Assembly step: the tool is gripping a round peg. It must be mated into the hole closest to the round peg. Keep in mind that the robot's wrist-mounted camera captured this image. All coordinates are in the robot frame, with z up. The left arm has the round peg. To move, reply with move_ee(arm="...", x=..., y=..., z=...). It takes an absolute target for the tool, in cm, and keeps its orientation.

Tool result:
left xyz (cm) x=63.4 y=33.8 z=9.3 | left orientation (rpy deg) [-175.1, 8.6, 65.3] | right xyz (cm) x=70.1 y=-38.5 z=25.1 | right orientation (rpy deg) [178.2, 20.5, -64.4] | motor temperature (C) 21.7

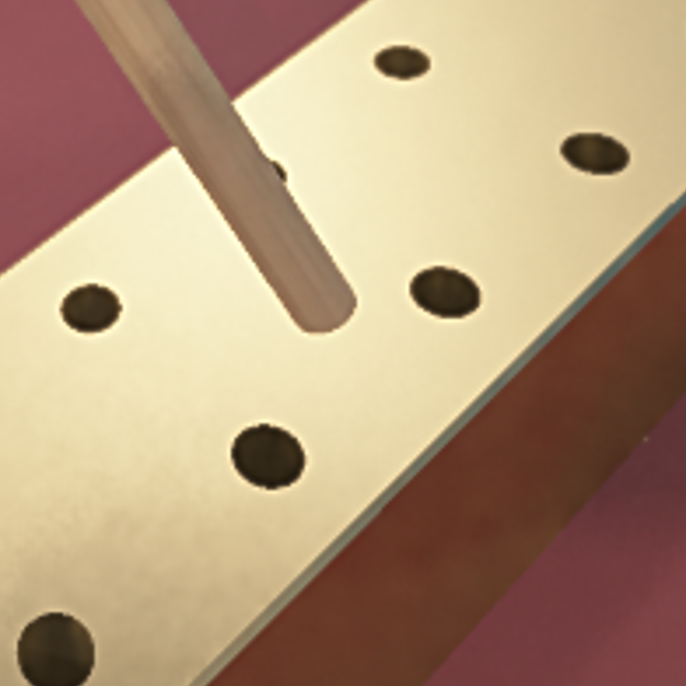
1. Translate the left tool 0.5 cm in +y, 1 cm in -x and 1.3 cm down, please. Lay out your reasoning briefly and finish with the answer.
Now at x=63.4 y=33.8 z=9.3
Move by x=-1.0 y=0.5 z=-1.3
x: 63.4 - 1.0 = 62.4
y: 33.8 + 0.5 = 34.3
z: 9.3 - 1.3 = 8.0
Answer: move_ee(arm="left", x=62.4, y=34.3, z=8.0)

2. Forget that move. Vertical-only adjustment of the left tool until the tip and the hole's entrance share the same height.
move_ee(arm="left", x=63.4, y=33.8, z=7.8)

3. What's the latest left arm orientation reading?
[-175.1, 8.6, 65.3]
